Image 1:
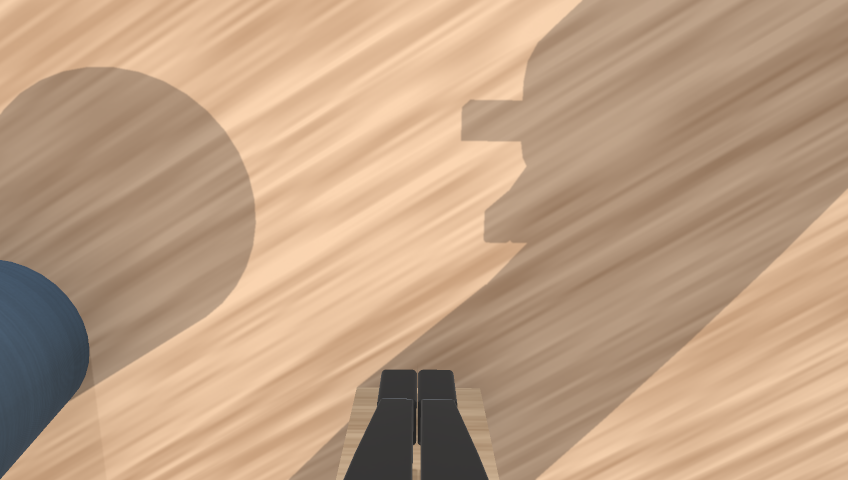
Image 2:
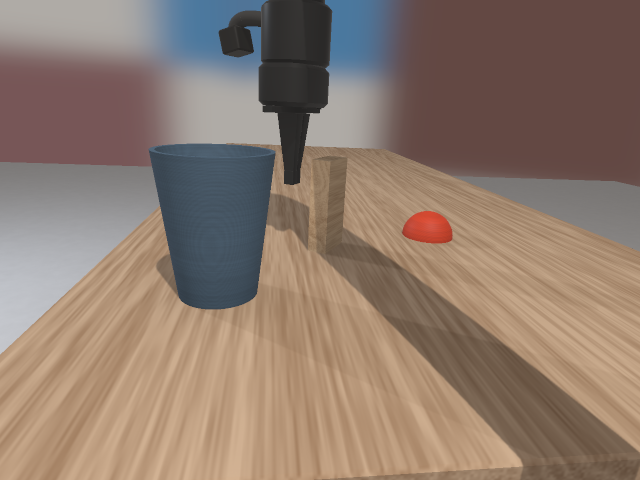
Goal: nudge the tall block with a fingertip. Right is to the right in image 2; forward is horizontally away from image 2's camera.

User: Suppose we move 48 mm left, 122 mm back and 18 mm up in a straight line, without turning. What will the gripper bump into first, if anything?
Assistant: The cup
